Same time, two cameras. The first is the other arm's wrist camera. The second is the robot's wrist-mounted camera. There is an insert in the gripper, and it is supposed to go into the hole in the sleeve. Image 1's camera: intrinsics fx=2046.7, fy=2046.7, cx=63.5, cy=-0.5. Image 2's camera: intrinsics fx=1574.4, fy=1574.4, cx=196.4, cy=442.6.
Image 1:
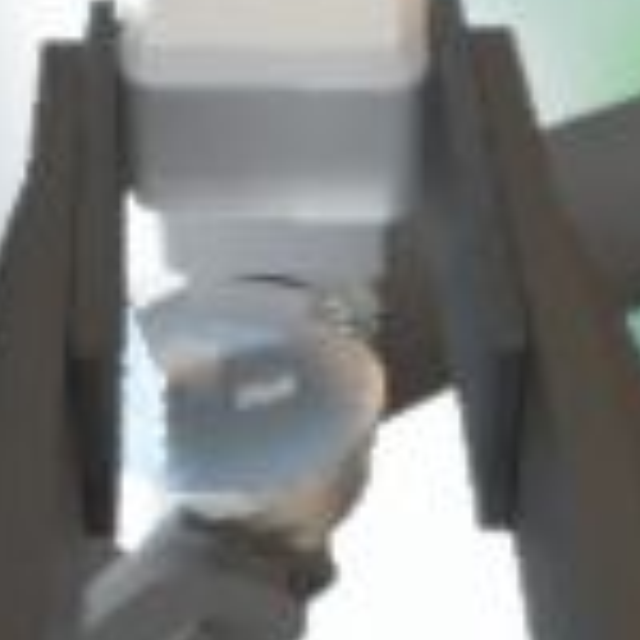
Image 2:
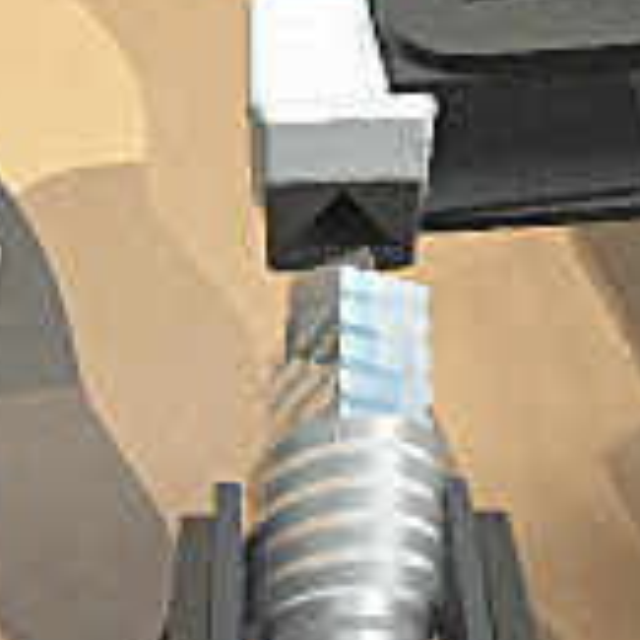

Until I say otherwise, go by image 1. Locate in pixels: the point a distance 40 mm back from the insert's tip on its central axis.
x=238, y=508
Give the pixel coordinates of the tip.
x=253, y=252
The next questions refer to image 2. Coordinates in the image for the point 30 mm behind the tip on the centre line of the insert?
x=342, y=558
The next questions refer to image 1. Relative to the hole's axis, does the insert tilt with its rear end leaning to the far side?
yes
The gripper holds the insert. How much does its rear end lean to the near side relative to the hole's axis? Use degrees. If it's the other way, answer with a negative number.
-2.5
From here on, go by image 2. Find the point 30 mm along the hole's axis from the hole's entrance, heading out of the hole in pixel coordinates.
x=352, y=506
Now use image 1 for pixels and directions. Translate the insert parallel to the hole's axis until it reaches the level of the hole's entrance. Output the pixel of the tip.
x=251, y=198
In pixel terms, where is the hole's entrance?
x=277, y=198
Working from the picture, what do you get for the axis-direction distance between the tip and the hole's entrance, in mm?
6.5 mm
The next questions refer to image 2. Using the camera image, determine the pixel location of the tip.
x=345, y=275
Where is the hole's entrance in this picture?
x=342, y=228
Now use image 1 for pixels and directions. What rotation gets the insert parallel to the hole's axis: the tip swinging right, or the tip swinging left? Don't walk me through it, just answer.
left
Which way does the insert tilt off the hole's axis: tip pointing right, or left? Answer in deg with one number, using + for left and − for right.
-3.1
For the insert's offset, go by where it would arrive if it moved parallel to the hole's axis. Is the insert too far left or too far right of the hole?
left
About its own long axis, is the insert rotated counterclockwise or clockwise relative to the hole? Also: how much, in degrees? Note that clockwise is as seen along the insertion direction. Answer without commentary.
clockwise, 22.7 deg
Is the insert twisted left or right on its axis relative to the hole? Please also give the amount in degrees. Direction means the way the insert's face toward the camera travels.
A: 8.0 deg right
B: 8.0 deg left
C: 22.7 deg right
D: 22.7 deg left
C
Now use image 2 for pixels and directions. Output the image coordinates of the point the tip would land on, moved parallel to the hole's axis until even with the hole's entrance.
x=343, y=218
